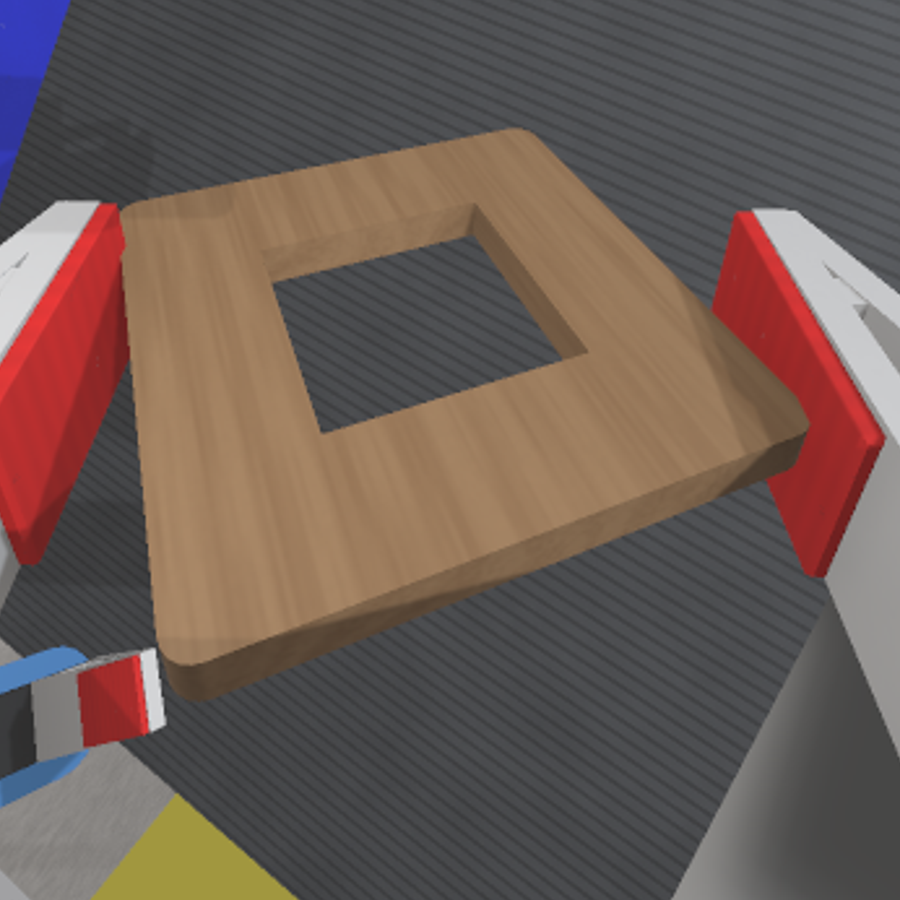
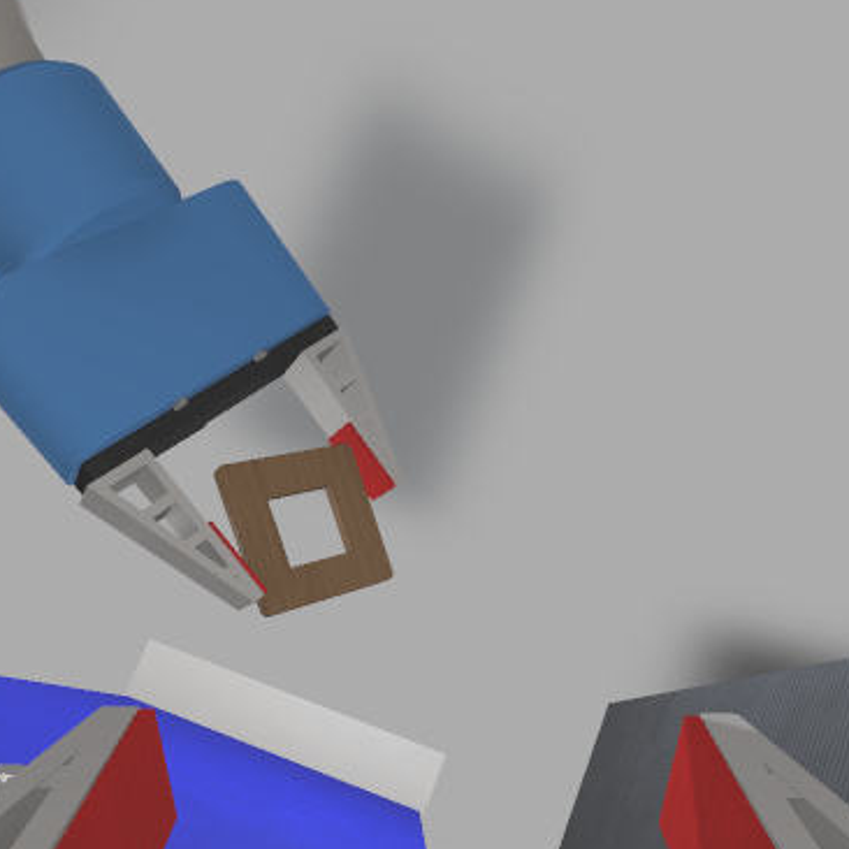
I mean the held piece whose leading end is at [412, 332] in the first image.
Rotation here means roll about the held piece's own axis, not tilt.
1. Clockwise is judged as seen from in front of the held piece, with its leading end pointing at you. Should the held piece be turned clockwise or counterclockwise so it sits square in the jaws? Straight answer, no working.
counterclockwise

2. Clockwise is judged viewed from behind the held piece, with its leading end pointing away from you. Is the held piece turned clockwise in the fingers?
no

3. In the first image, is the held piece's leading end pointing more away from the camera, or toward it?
away

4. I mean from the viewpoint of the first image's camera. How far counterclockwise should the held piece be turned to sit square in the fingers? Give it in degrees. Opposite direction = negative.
-21.8
